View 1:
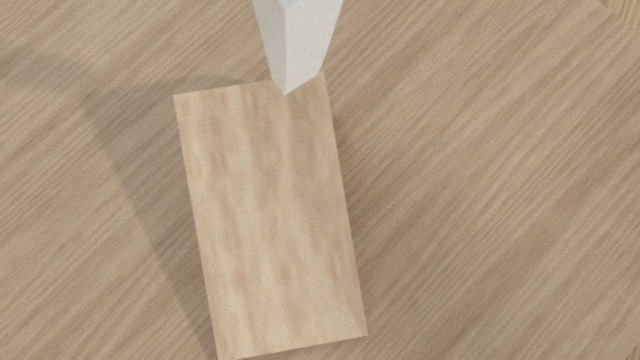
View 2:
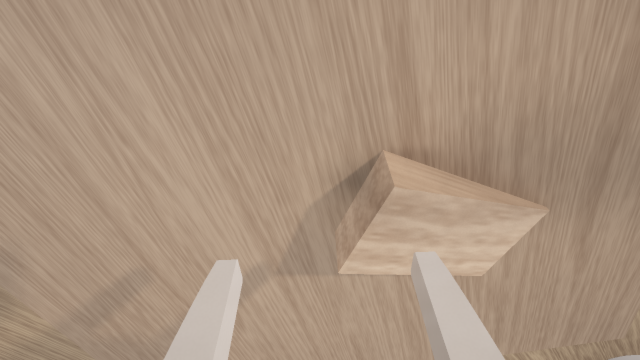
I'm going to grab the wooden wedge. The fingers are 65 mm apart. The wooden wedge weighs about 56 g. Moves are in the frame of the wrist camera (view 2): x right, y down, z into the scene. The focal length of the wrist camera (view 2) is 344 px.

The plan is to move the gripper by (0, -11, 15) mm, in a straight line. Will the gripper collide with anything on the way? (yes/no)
no
